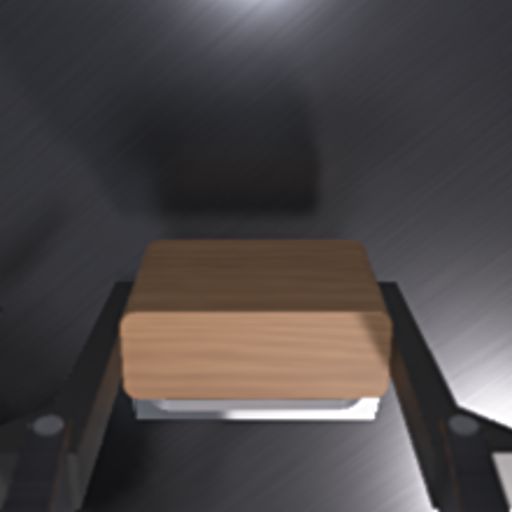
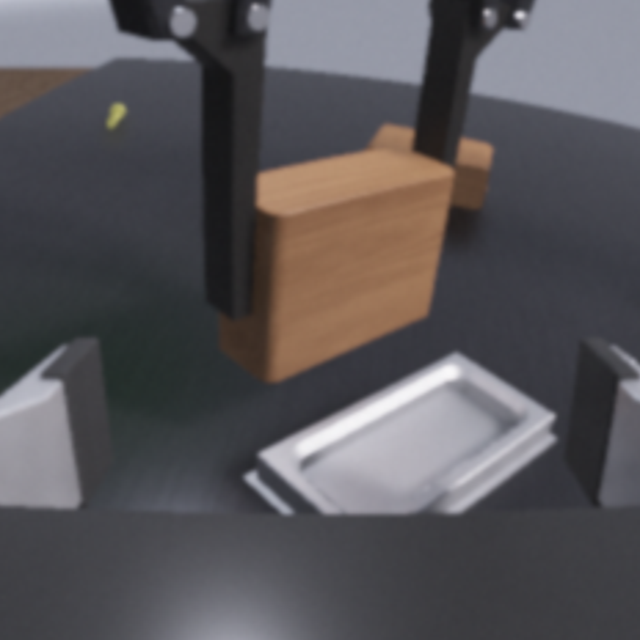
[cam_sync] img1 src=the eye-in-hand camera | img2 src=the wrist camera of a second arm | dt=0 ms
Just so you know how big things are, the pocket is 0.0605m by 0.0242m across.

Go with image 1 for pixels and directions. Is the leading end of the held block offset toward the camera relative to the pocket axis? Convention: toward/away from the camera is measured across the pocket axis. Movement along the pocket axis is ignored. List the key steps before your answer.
Image 1: leading end at [255, 276], pocket at [255, 368]
Image 2: leading end at [329, 327], pocket at [419, 433]
Let g be the gap along the axis, d the offset away from image 1's camera, and s the offset to the right in image 1
s ≈ 0.2 mm
In image 1 it looks -23.4 mm out along the axis: 0.51 g + 0.86 d = -23.4
In image 2 it looks 21.1 mm out along the axis: 0.77 g - 0.35 d + 0.53 s = 21.1
Solving: g = 11.7 mm, d = -34.2 mm
Final answer: yes
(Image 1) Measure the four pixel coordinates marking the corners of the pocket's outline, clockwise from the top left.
[149, 330], [361, 330], [357, 404], [152, 404]
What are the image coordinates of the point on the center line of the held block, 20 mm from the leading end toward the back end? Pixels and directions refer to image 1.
[255, 311]
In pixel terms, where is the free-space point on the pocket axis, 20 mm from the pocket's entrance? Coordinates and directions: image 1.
[255, 407]
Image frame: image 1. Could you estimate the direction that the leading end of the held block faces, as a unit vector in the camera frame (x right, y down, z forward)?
[0.00, -0.30, 0.95]
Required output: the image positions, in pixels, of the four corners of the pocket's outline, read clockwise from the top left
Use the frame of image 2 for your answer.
[289, 456], [459, 366], [529, 412], [364, 521]
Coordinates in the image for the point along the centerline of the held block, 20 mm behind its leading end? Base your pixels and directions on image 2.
[337, 258]
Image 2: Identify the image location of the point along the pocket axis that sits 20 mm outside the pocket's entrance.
[434, 365]
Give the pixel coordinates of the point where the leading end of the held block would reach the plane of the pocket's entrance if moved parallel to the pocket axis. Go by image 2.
[325, 364]
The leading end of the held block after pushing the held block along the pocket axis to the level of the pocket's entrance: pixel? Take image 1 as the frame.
[255, 259]
